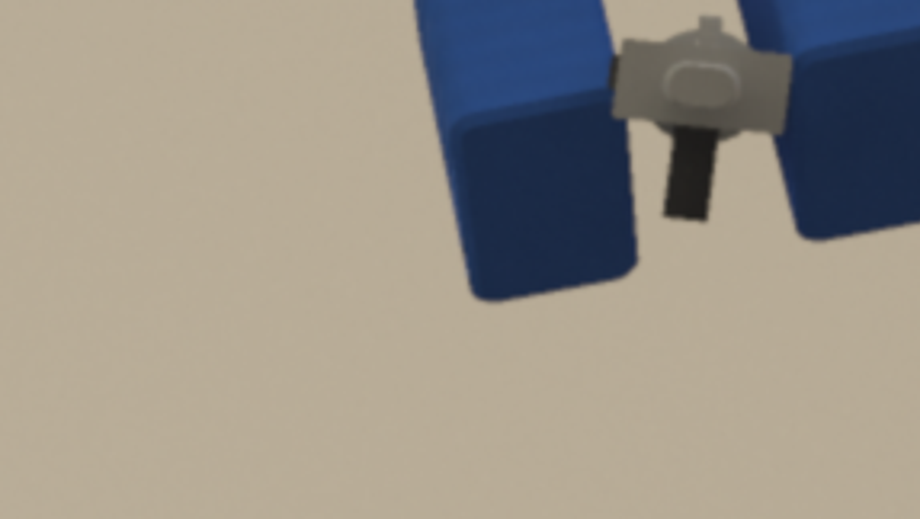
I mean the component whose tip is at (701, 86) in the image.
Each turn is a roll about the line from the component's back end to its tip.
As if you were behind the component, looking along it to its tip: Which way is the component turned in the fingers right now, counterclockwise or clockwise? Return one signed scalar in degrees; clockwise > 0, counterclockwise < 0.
-17
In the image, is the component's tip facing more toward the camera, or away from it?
Toward
